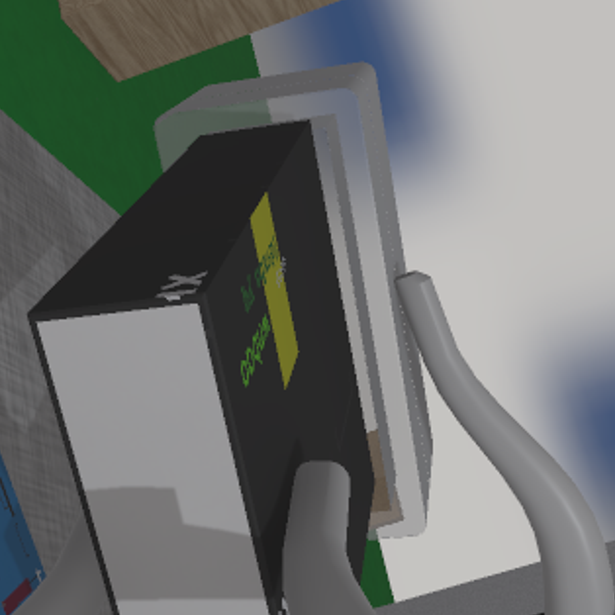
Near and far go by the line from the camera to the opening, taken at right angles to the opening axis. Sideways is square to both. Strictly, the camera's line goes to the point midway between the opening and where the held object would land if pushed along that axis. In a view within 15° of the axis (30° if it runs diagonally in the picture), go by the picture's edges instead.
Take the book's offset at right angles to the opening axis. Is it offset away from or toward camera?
Toward
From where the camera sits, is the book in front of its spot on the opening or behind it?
in front
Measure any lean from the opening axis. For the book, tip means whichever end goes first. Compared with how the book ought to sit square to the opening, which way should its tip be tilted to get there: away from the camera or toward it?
Away from the camera
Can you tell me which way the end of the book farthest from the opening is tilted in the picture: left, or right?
Right
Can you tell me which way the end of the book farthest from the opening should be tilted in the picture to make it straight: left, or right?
Left
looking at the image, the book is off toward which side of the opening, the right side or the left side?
the left side
